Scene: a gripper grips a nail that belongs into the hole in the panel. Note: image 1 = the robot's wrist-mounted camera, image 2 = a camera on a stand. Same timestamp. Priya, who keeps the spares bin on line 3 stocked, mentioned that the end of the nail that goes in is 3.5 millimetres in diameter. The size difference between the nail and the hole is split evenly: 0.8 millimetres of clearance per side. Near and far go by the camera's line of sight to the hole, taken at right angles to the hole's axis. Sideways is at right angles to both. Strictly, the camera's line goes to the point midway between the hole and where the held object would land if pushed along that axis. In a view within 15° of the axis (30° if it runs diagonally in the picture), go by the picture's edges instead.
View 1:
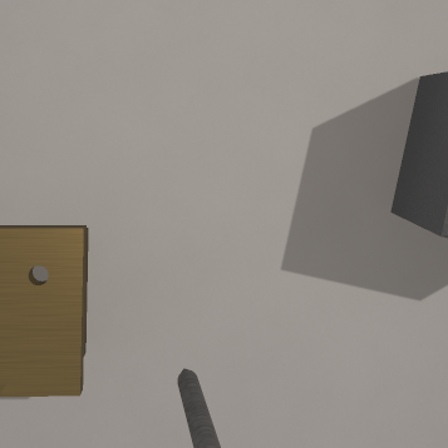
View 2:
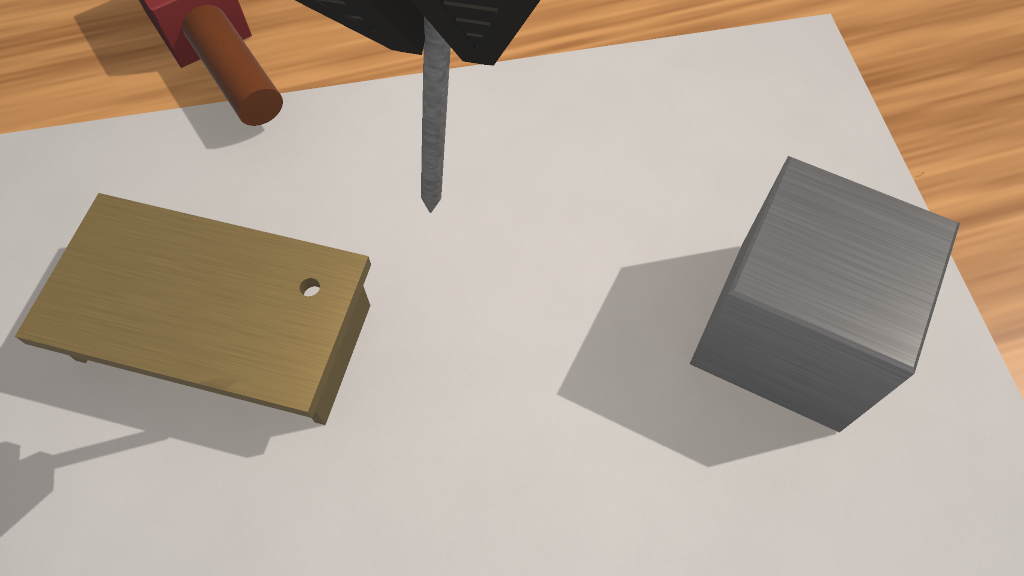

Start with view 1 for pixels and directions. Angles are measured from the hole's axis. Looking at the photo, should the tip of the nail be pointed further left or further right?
It should be pointed further right.
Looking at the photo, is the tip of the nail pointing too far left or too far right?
It's pointing too far left.
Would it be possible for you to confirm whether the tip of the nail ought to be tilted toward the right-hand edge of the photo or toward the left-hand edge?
It ought to be tilted toward the right-hand edge.
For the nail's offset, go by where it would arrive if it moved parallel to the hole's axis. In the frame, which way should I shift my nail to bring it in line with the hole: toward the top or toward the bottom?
top
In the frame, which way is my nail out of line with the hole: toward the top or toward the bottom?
bottom
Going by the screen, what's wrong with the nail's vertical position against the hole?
It's low
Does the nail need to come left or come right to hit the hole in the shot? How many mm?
Left, 38 mm
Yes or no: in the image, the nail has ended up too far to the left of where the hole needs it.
No
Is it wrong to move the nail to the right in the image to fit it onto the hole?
Yes
